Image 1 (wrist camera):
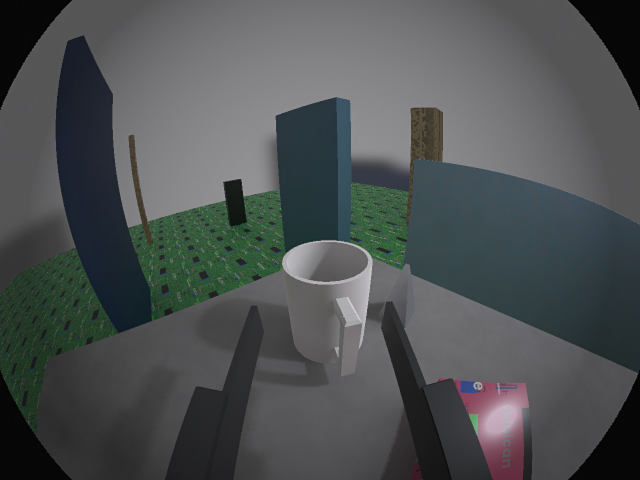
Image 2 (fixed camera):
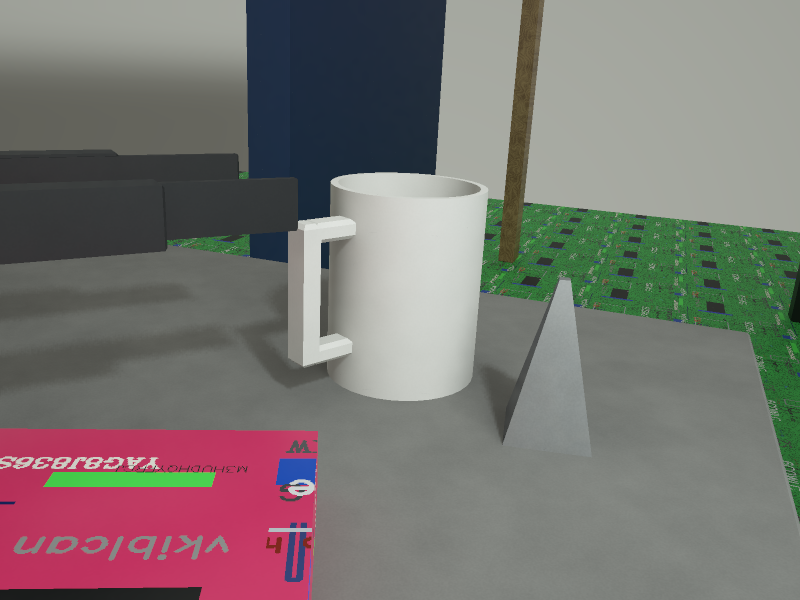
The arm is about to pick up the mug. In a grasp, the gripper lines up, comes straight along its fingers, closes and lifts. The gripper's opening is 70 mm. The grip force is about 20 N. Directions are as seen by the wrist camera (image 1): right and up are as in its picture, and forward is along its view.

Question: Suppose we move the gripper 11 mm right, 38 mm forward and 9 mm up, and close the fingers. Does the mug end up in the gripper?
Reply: Yes

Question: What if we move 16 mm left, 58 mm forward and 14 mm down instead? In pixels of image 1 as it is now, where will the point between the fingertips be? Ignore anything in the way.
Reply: [301, 309]

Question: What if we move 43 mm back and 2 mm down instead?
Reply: [323, 361]
